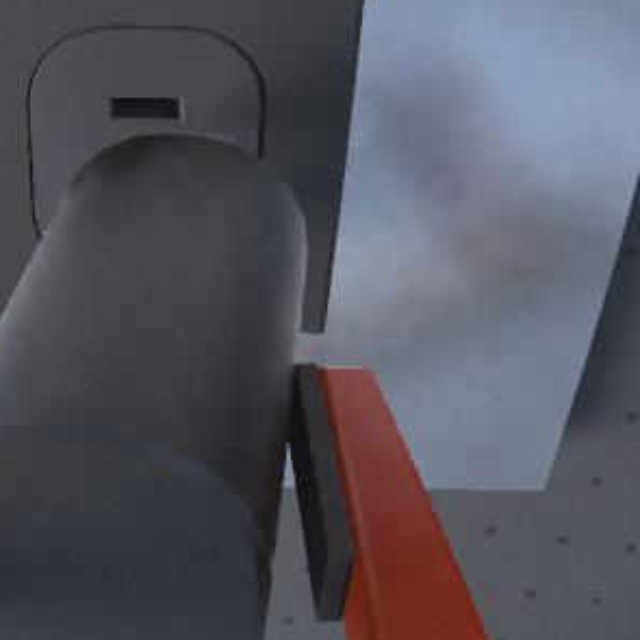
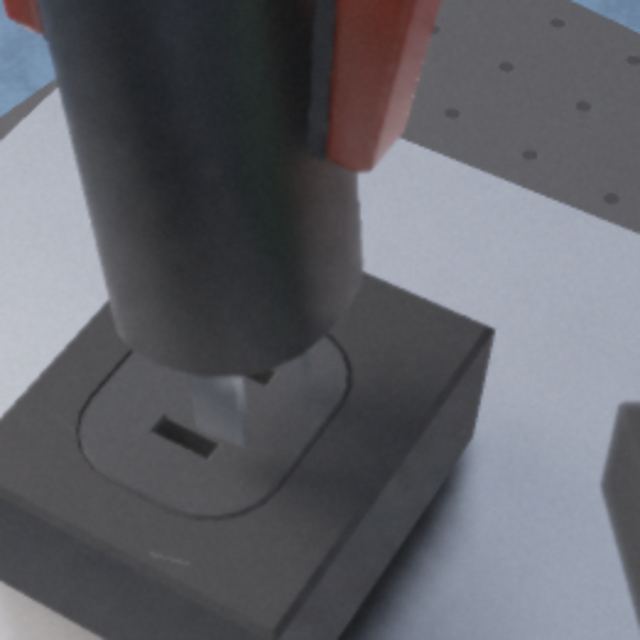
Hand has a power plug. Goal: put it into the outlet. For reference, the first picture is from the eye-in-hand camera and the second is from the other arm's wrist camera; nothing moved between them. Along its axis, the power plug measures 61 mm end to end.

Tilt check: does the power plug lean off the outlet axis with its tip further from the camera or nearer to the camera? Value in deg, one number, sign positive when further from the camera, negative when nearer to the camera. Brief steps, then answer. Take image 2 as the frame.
If it were straight, the power plug would be seen about 39° from end-on
It's seen about 47° from end-on
Its tail end leans 47 - 39 = 8° further from the camera, so its tip points nearer to the camera
Final answer: -8
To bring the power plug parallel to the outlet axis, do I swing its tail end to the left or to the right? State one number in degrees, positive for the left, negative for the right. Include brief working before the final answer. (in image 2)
Tip at (255,401)
30 mm back along its center line: (221,178)
If it were straight, that would be at (255,203)
The difference has a component of 32.9 px to the left
At about 10.41 px/mm, that's 32.9 / 10.41 = 3.2 mm
Its tail end leans asin(3.2 / 30) = 6° that way, so its tip points to the right
Final answer: -6
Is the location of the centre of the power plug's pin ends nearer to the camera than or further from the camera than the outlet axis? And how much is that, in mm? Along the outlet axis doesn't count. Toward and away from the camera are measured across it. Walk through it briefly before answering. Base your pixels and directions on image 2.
Image 2: tip at (255,401), outlet at (216,399)
Image 1: tip at (201,191), outlet at (145,161)
Let g be the gap along the axis, d the offset away from image 2's camera, and s the offset to the right in image 2
s ≈ 4.5 mm
In image 2 it looks -0.3 mm out along the axis: 0.63 g + 0.78 d - 0.02 s = -0.3
In image 1 it looks 3.2 mm out along the axis: 0.46 g - 0.75 d - 0.48 s = 3.2
Solving: g = 4.8 mm, d = -4.2 mm
Final answer: 4.2 mm nearer
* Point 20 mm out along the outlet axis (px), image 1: (144,255)
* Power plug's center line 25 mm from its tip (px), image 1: (167,309)
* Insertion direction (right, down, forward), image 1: [0.02, -0.67, 0.74]
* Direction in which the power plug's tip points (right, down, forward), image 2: [0.11, 0.66, 0.75]
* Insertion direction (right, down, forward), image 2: [0.01, 0.56, 0.83]
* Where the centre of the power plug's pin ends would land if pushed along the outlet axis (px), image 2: (255,427)
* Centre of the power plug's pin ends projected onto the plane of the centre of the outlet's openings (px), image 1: (199,170)
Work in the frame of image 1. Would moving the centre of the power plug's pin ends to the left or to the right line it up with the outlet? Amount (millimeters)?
6.0 mm left
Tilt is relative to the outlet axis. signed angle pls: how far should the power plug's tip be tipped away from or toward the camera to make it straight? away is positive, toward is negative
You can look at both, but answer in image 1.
-4°
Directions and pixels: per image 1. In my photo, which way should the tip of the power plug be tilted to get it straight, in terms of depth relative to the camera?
Toward the camera
